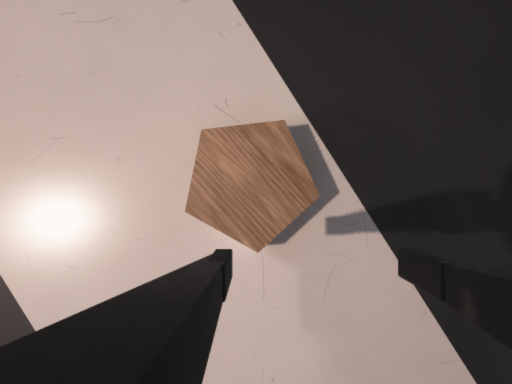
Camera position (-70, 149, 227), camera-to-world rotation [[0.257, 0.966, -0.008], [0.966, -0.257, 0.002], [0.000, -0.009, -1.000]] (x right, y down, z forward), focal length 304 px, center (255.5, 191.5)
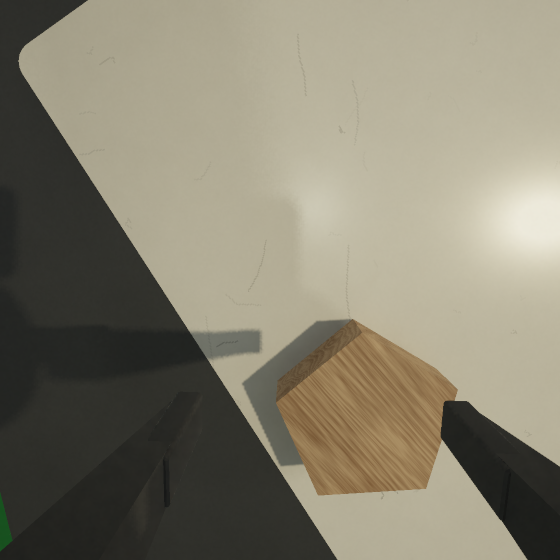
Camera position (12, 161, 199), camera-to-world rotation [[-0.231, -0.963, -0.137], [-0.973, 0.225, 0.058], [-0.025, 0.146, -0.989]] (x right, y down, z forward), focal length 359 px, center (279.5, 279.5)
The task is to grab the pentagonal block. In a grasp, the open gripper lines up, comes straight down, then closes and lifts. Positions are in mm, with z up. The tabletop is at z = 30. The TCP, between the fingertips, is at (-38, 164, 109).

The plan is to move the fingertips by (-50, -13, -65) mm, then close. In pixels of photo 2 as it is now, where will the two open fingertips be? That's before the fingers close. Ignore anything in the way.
(290, 433) and (428, 438)

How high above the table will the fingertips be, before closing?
13 mm

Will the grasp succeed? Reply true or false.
false

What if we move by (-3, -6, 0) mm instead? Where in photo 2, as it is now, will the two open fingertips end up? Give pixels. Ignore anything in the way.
(228, 415) and (467, 423)

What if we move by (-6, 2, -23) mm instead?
(219, 394) and (411, 401)

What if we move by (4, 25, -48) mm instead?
(168, 354) and (326, 359)

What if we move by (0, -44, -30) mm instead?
(345, 341) and (533, 347)

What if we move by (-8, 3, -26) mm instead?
(218, 397) and (404, 403)

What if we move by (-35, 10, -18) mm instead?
(213, 486) and (406, 493)

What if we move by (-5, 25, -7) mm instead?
(130, 431) and (347, 439)
